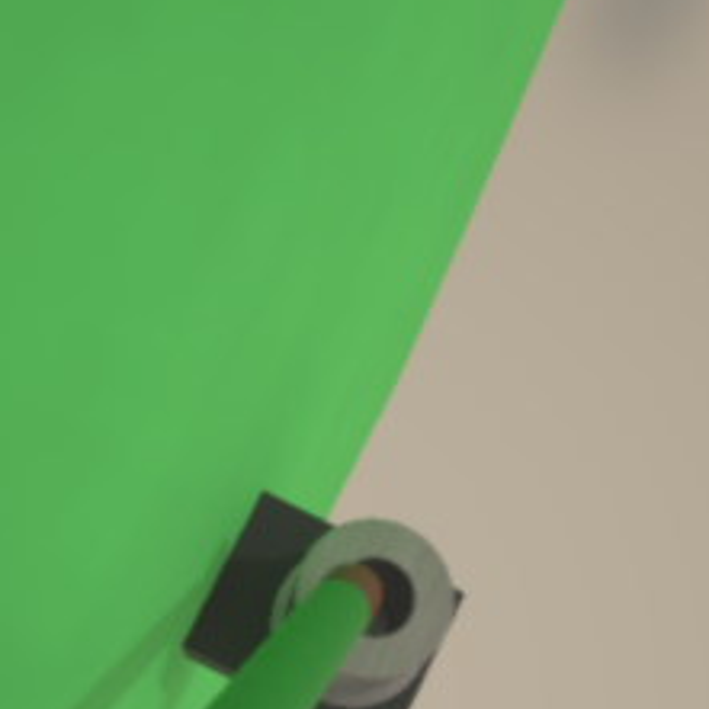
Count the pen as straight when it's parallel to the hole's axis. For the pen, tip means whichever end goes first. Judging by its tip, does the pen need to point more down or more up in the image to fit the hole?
down
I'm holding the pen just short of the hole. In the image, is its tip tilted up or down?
Up
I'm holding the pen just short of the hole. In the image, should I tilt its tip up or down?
Down
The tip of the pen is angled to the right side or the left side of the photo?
It is angled to the right side.
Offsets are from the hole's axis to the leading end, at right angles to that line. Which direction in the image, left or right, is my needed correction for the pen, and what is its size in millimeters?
Right, 3.7 mm
